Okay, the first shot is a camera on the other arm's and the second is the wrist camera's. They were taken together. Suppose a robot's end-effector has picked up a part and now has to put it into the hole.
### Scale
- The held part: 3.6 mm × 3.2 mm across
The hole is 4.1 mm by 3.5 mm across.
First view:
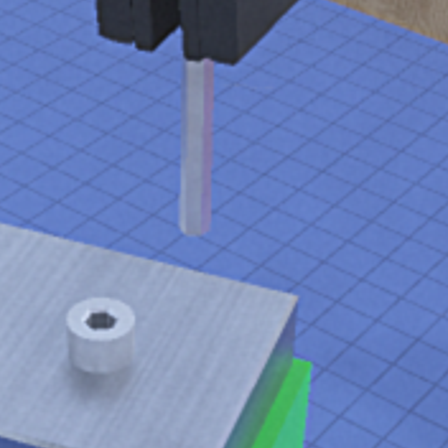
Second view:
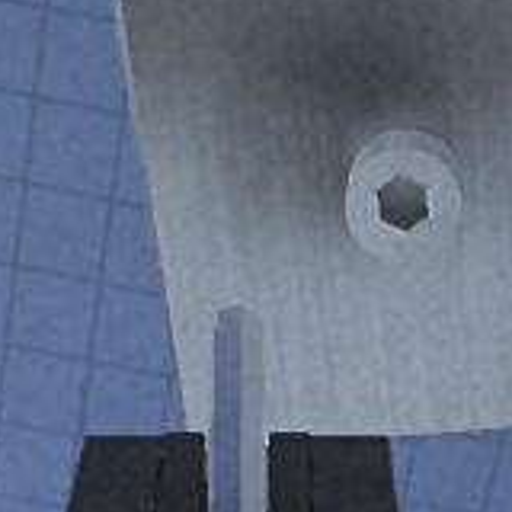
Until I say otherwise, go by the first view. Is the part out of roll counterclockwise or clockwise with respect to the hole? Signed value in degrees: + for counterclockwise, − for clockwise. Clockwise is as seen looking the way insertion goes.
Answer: -18
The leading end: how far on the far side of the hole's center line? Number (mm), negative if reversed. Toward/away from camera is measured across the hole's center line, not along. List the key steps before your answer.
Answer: The first view: leading end at (195,230), hole at (100,318)
The second view: leading end at (236,326), hole at (403,206)
Let g be the gap along the axis, d the offset away from the first view's camera, and s the offset to the right in the first view
s ≈ 11.3 mm
In the first view it looks 10.2 mm out along the axis: 0.78 g + 0.63 d - 0.03 s = 10.2
In the second view it looks 8.8 mm out along the axis: 0.29 g + 0.81 d + 0.5 s = 8.8
Solving: g = 14.6 mm, d = -1.3 mm
=> -1.3
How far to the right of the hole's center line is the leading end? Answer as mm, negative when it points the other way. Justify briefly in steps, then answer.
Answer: Leading end at (195,230), hole at (100,318)
Gap along the axis ≈ 14.6 mm
Pushed straight in, it lands at (191,326)
Its miss has a component of 90.8 px right
Scale that way ≈ 8.07 px/mm
Offset = 90.8 / 8.07 = 11.3 mm
=> 11.3
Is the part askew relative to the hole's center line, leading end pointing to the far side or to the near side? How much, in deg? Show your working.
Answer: If it were straight, the part would be seen about 54° from end-on
It's seen about 66° from end-on
Its rear end leans 66 - 54 = 12° to the far side, so its leading end points to the near side
=> 12° to the near side
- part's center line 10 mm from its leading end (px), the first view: (196,150)
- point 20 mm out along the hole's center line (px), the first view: (98,184)
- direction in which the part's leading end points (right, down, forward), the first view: [-0.03, 0.87, 0.50]
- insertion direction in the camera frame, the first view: [-0.05, 0.75, 0.66]
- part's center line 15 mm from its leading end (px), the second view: (236,452)
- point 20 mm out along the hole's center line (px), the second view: (394,301)
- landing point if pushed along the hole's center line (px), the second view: (257,255)
